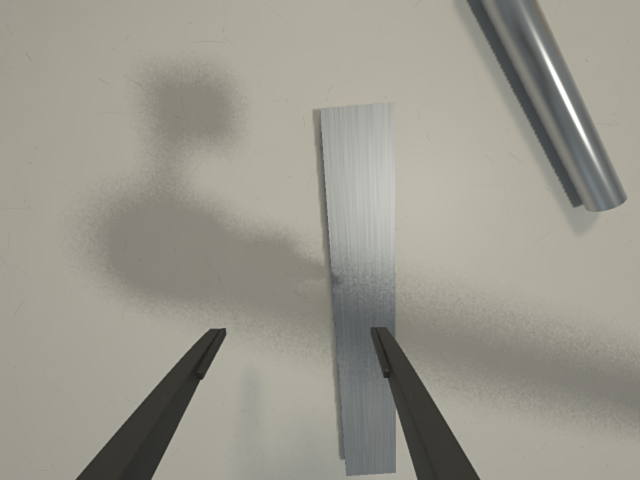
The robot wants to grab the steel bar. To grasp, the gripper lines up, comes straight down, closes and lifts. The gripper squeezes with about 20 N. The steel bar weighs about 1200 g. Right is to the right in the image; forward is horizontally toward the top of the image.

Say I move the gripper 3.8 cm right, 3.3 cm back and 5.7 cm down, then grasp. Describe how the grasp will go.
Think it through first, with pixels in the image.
Open fingertips: (310, 325) and (407, 324)
Their height above the table: 0.7 cm
Way in: clear.
The fingers overlap it by 0.6 cm from their tips.
Width at the pads: 4.1 cm
Once gripped, the pads press on it head-on.
Weight: about 1200 g
Center of mass: (364, 321), 0.2 cm horizontally from the middle of where it's gripped
The pads can hold that.
Answer: It's held firmly, and lifts cleanly.

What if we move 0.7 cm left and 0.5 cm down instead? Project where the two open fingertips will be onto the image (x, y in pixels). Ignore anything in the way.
(215, 325) and (354, 324)

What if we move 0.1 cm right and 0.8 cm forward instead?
(227, 316) and (373, 315)

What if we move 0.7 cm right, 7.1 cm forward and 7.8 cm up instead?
(48, 215) and (552, 212)

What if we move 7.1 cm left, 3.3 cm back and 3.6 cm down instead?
(137, 343) and (246, 343)
